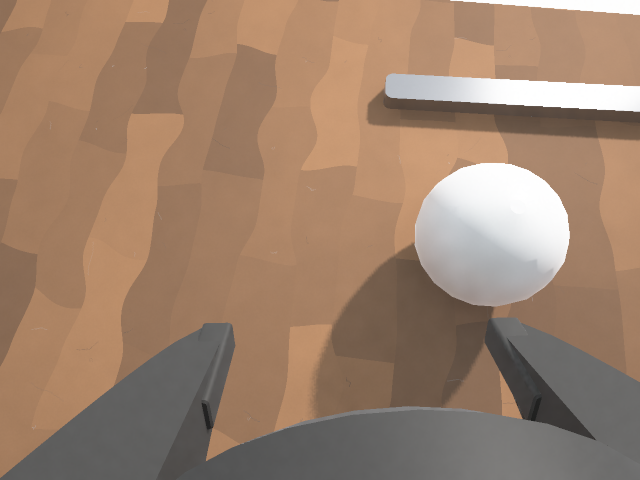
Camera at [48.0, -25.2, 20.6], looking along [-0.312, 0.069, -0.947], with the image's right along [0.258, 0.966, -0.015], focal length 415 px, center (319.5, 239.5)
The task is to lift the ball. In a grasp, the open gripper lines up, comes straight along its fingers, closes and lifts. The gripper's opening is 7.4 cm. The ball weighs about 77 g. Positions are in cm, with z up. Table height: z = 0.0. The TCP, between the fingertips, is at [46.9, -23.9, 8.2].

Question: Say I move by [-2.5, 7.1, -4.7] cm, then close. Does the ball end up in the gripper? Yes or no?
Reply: Yes
